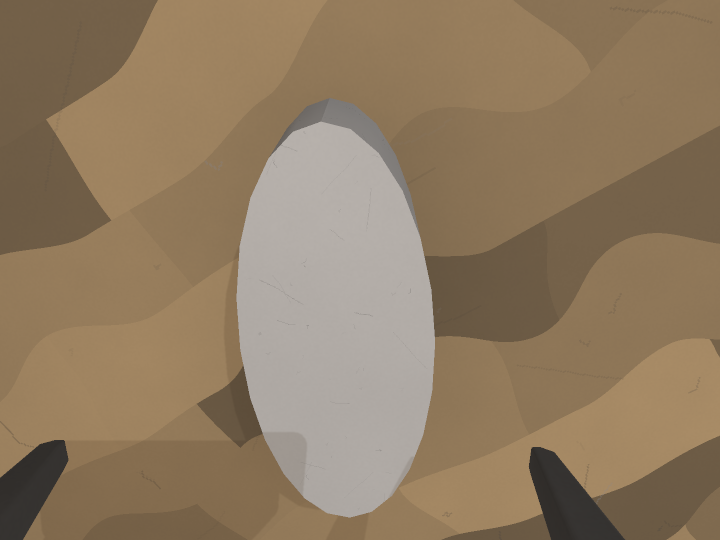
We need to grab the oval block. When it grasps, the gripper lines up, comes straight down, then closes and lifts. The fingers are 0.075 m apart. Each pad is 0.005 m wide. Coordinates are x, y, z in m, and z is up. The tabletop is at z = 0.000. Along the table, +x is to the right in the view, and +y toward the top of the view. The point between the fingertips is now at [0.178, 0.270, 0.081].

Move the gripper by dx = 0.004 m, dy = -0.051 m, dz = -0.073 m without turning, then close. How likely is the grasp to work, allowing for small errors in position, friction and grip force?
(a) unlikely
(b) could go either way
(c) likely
b
